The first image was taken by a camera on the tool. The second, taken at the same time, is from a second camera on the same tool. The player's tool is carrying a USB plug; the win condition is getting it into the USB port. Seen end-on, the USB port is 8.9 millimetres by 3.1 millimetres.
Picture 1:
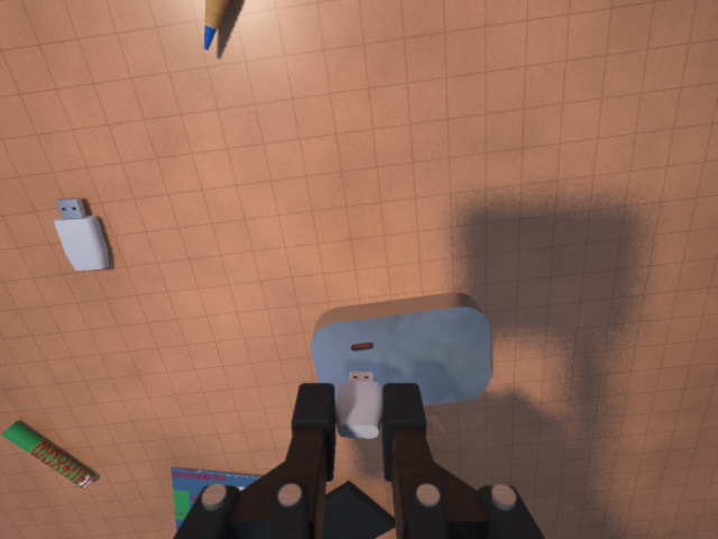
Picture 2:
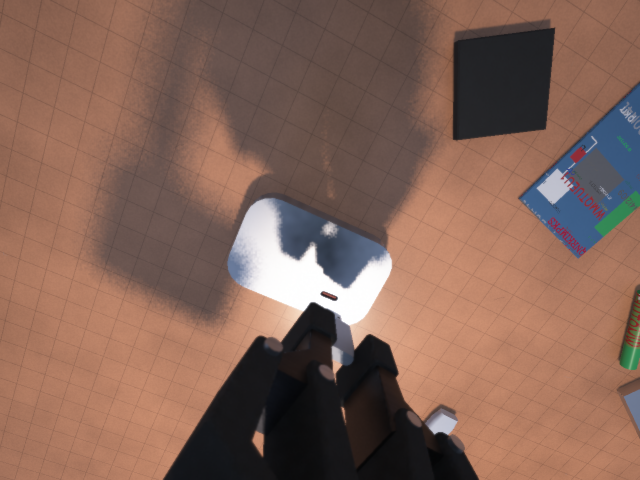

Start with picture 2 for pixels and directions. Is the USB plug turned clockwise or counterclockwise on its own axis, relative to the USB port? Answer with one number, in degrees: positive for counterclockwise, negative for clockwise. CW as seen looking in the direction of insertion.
-8
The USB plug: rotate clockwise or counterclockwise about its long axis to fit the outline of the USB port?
Counterclockwise
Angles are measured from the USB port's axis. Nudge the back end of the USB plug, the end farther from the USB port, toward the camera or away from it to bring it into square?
Toward the camera
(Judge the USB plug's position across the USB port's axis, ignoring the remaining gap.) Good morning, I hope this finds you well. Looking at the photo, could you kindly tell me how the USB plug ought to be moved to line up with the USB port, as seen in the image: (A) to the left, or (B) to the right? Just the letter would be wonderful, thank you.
A
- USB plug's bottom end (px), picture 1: (361, 374)
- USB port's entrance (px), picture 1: (362, 346)
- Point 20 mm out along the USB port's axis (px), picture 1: (362, 381)
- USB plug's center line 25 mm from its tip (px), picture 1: (358, 428)
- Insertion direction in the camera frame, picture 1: [0.00, -0.39, 0.92]
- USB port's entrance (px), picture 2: (329, 296)
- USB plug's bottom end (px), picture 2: (332, 313)
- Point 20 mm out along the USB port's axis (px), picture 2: (331, 319)
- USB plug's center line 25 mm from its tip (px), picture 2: (337, 353)
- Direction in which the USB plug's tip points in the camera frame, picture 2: [-0.04, -0.36, 0.93]
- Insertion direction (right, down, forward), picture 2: [-0.01, -0.33, 0.95]
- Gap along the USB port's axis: 15.4 mm
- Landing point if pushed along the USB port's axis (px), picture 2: (331, 295)
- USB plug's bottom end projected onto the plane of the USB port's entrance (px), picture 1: (361, 348)
